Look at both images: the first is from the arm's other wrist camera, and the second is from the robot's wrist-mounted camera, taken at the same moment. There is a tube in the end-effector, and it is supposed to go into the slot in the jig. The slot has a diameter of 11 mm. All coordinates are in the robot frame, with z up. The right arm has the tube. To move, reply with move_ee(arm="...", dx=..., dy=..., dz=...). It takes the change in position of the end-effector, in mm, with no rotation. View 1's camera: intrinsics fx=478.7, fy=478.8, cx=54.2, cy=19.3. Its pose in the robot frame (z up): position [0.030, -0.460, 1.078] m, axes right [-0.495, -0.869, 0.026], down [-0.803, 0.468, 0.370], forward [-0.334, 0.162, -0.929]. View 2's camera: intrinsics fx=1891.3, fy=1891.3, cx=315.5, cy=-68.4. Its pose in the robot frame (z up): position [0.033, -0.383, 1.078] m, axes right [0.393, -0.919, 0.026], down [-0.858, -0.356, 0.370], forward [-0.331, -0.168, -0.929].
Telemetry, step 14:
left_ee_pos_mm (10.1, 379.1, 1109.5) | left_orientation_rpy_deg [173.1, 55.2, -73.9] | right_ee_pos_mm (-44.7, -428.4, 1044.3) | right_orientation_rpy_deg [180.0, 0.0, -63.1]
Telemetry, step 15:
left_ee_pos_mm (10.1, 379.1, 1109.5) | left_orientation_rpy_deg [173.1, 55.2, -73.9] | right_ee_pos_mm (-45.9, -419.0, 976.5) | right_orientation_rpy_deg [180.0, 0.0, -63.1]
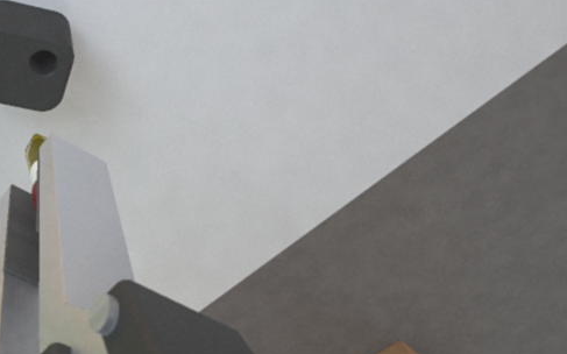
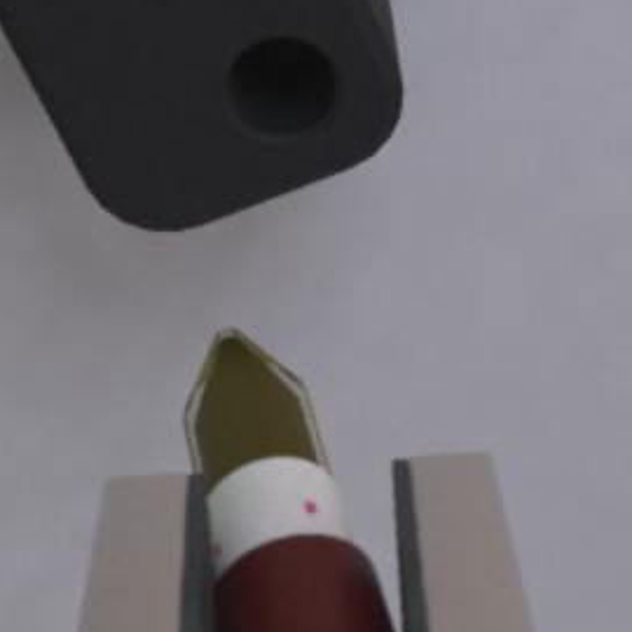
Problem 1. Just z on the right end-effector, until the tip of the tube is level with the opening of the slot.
move_ee(arm="right", dx=0.0, dy=0.0, dz=-43.2)
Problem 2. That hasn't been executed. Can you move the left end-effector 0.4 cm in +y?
move_ee(arm="left", dx=0.0, dy=4.0, dz=0.0)
